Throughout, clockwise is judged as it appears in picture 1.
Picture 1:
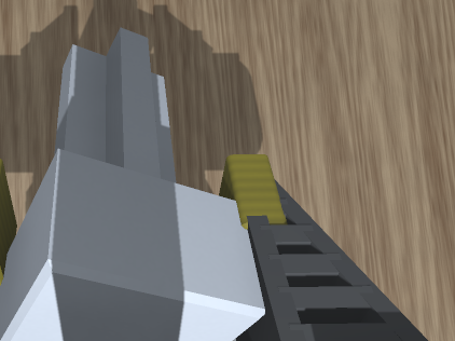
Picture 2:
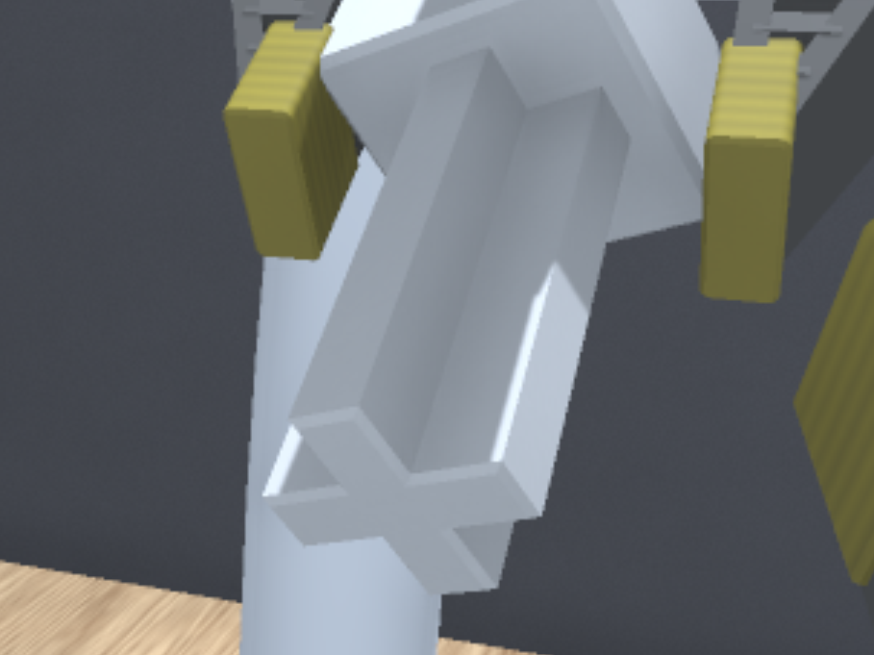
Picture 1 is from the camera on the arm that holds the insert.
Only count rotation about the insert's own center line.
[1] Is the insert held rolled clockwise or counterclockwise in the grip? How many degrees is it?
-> clockwise, 24 degrees

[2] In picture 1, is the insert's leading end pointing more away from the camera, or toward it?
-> away
